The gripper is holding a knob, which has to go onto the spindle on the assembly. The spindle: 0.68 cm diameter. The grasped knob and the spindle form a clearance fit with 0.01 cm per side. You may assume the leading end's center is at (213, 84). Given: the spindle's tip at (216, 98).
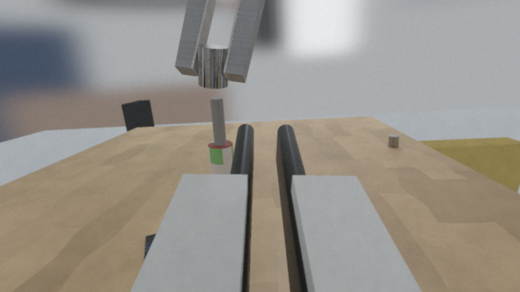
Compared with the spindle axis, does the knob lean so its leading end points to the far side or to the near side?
far side
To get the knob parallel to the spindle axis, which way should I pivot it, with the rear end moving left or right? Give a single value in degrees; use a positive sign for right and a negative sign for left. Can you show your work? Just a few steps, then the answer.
Leading end at (213, 84)
10 mm back along its center line: (213, 65)
If it were straight, that would be at (211, 64)
The difference has a component of 1.9 px right
At about 2.02 px/mm, that's 1.9 / 2.02 = 0.9 mm
Its rear end leans asin(0.9 / 10) = 5° that way, so its leading end points left
So: -5
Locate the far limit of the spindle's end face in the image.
(216, 97)
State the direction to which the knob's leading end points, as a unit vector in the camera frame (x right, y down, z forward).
[-0.09, 0.88, 0.47]
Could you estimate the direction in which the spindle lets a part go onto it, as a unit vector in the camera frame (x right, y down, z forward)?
[0.03, 0.93, 0.36]
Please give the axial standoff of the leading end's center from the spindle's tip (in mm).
7.1
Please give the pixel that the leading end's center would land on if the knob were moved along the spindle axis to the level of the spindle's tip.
(214, 98)
